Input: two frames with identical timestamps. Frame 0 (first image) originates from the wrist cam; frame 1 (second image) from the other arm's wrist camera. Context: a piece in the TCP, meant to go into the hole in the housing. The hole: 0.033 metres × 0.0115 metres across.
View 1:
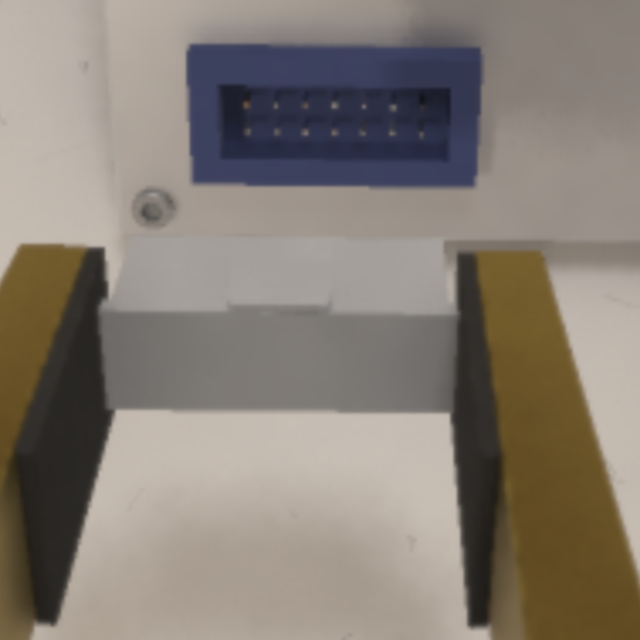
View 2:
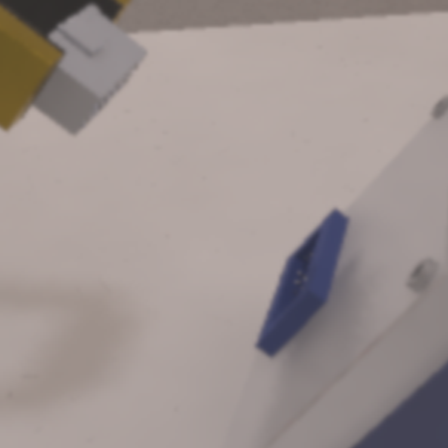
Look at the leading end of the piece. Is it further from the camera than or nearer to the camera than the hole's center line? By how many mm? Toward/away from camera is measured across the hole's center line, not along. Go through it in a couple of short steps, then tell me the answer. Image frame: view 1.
View 1: leading end at (288, 280), hole at (334, 123)
View 2: leading end at (114, 92), hole at (297, 272)
Let g be the gap along the axis, d the offset away from view 1's camera, and s the offset to the right in view 1
s ≈ -4.1 mm
In view 1 it looks 16.9 mm out along the axis: 0.41 g + 0.91 d + 0.02 s = 16.9
In view 2 it looks 54.9 mm out along the axis: 0.98 g + 0.1 d - 0.15 s = 54.9
Solving: g = 56.1 mm, d = -6.6 mm
Answer: 6.6 mm nearer
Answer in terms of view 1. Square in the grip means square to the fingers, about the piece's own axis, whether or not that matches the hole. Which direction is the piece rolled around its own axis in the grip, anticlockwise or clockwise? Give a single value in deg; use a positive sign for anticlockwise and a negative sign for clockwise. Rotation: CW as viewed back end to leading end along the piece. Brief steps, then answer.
Across its leading end, its midline runs from (134, 279) to (440, 282)
Square in the fingers, that would run from (134, 279) to (440, 282)
So it's rolled about 0°
Answer: 0
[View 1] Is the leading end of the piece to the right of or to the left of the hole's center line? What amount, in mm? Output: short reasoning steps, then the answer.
Leading end at (288, 280), hole at (334, 123)
Gap along the axis ≈ 55.8 mm
Pushed straight in, it lands at (308, 80)
Its miss has a component of 28.9 px to the left
Scale that way ≈ 7.06 px/mm
Offset = 28.9 / 7.06 = 4.1 mm
Answer: 4.1 mm left
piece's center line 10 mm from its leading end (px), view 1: (283, 331)
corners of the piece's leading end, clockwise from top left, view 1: (131, 233), (442, 237), (439, 326), (138, 322)
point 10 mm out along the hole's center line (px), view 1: (332, 153)
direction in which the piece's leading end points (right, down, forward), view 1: [-0.01, -0.47, 0.88]
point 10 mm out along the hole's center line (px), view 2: (262, 247)
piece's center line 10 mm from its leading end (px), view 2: (74, 61)
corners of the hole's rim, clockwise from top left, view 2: (321, 226), (300, 292), (269, 324), (294, 256)
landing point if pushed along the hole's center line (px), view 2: (316, 247)
